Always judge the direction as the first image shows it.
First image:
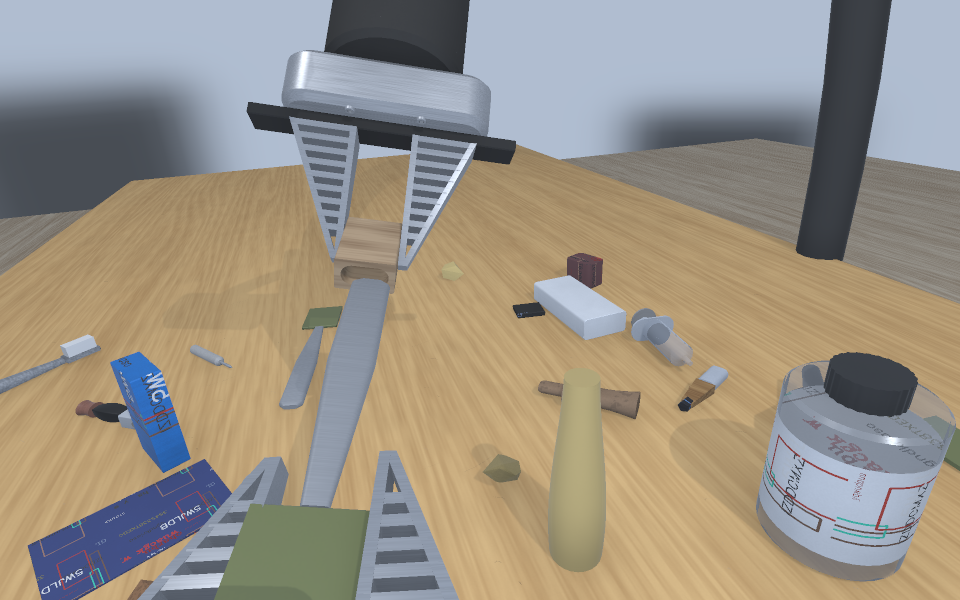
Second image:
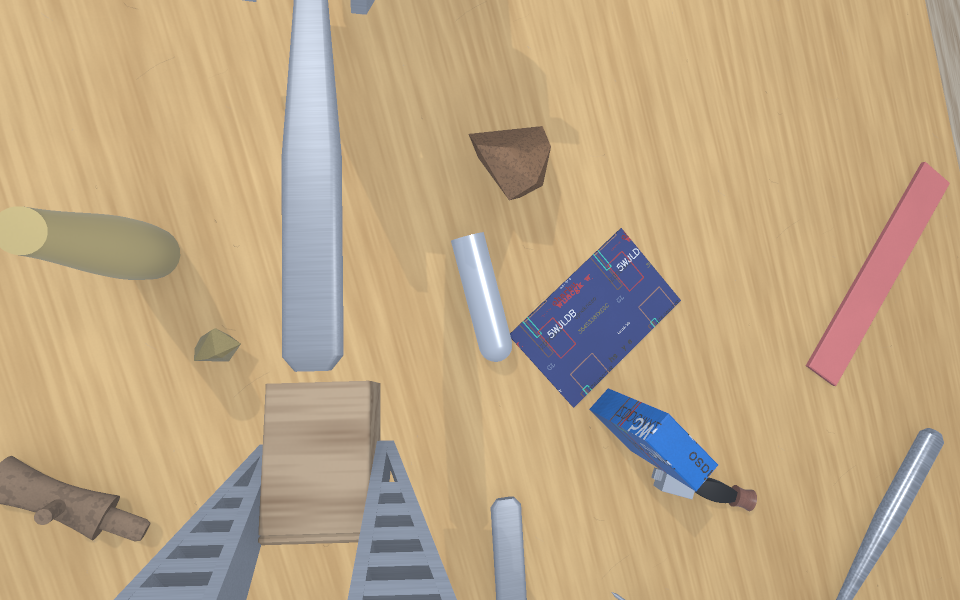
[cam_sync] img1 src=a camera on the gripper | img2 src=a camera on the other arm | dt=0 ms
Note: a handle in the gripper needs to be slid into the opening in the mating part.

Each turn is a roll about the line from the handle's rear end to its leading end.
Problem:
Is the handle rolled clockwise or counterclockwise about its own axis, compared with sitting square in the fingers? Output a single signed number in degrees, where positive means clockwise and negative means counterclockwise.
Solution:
11.9
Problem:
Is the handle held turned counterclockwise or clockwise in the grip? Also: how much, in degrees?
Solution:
clockwise, 11.9°
